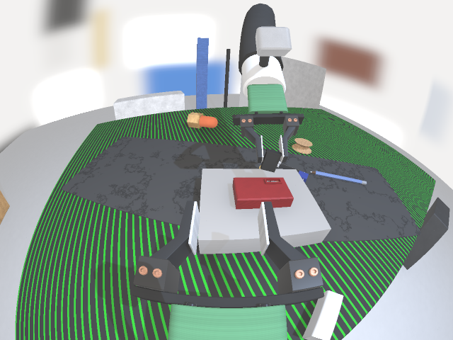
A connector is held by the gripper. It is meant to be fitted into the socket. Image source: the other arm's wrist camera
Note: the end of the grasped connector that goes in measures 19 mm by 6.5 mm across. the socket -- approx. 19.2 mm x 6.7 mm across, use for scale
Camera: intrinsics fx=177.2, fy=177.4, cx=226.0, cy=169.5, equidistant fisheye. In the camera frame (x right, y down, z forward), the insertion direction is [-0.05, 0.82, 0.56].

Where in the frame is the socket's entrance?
[273, 180]
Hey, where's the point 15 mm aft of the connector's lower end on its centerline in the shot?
[271, 159]
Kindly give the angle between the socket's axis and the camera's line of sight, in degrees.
55
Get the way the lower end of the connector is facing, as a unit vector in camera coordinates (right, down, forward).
[-0.21, 0.82, 0.54]
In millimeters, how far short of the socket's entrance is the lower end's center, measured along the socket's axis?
6.5 mm
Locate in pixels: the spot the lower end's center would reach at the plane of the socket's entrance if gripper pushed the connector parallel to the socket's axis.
[266, 173]
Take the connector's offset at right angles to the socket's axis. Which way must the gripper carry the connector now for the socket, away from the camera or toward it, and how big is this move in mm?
Toward the camera, 10.7 mm.
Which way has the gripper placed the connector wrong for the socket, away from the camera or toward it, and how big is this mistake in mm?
Away from the camera, 10.7 mm.
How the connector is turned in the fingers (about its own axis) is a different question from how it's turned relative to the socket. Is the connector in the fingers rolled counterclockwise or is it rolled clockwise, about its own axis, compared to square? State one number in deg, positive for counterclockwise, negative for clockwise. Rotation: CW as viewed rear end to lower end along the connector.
1
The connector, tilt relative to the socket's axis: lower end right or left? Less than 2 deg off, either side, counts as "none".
Left
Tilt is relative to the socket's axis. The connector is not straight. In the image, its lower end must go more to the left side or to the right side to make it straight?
right
